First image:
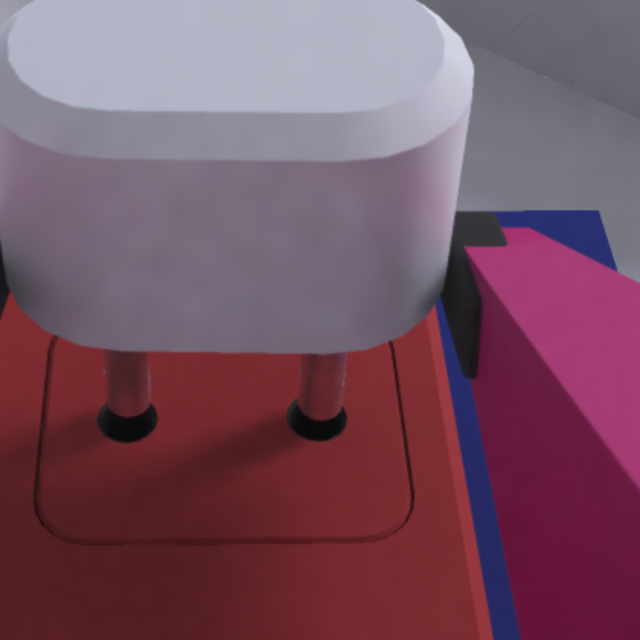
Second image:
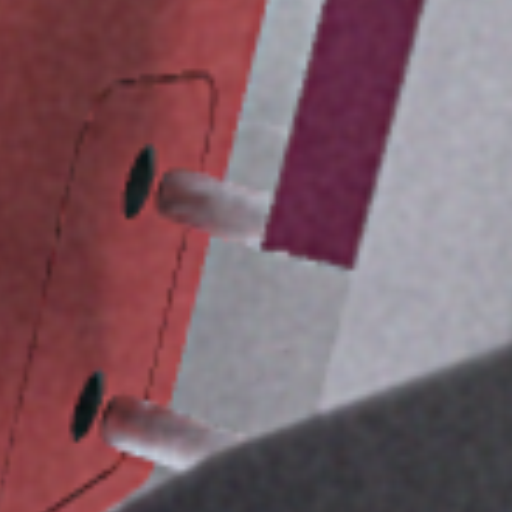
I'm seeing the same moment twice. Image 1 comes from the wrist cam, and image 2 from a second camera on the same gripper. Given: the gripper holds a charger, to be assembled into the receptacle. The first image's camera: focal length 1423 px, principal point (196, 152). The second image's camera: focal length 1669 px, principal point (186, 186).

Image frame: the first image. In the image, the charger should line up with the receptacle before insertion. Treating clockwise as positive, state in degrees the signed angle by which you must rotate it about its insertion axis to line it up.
-2°
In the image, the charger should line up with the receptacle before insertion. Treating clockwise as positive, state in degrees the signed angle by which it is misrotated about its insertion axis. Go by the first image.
+2°
